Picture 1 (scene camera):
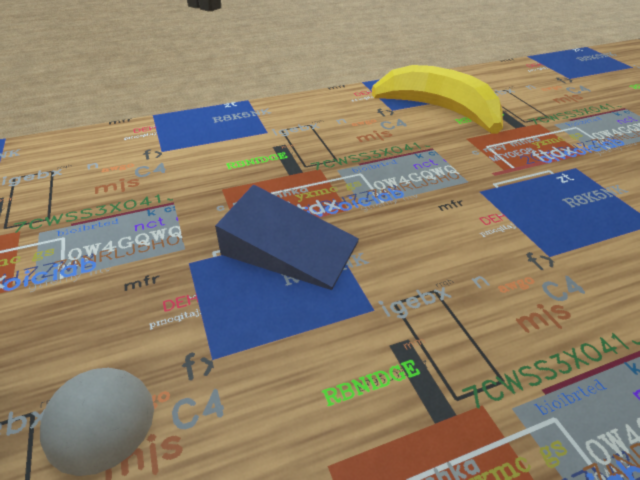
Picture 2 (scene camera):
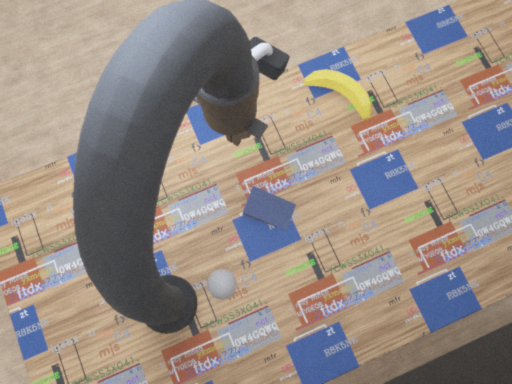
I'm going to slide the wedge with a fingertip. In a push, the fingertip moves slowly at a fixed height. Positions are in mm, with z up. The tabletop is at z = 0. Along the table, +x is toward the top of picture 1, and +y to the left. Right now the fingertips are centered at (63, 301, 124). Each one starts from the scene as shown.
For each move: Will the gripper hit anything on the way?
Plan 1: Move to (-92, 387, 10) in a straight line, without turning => No.
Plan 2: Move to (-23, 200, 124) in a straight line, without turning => No.
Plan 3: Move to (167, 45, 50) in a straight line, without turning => No.
